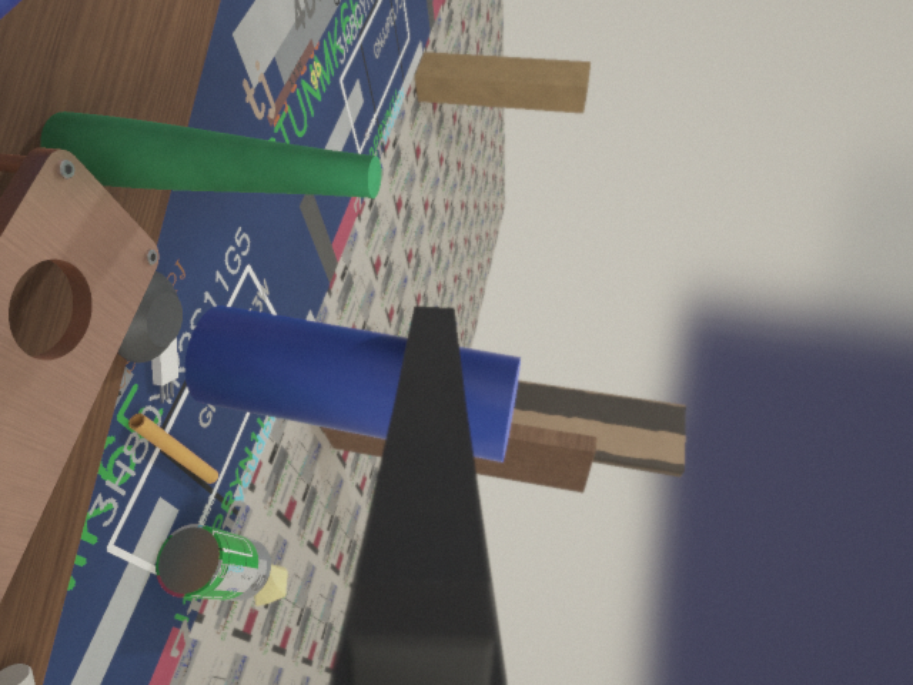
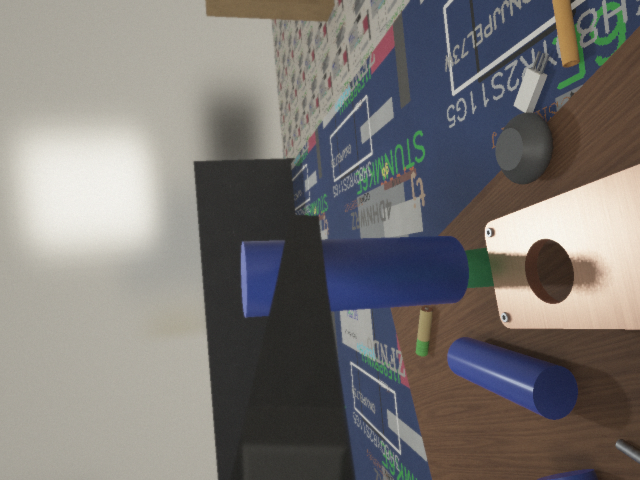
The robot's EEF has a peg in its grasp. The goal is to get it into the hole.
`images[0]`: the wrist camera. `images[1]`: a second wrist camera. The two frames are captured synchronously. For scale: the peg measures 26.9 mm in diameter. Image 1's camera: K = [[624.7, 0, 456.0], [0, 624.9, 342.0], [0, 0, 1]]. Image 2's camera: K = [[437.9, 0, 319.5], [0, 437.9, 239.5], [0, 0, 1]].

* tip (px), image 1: (213, 354)
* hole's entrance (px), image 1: (53, 310)
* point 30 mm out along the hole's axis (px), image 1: (148, 324)
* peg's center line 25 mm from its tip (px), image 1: (300, 370)
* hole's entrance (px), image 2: (547, 271)
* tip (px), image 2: (449, 269)
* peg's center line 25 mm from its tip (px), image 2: (391, 272)
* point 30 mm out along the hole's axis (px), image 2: (487, 277)
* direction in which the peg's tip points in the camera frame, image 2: [0.97, -0.03, 0.24]
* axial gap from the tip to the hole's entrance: 49 mm
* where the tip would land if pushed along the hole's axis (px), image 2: (552, 259)
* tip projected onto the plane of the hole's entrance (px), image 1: (58, 330)

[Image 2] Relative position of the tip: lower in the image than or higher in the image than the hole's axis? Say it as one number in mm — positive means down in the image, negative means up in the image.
-5

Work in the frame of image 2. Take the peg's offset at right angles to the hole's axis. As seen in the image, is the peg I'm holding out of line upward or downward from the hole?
upward

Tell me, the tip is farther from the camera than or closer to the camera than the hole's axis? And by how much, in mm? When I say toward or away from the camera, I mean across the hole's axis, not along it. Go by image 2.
4 mm closer

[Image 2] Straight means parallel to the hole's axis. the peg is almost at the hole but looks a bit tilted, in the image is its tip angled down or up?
its tip is angled down.

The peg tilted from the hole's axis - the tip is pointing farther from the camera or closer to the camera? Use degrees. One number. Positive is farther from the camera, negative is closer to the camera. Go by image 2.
0

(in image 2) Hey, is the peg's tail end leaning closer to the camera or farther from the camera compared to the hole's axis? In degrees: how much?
0°
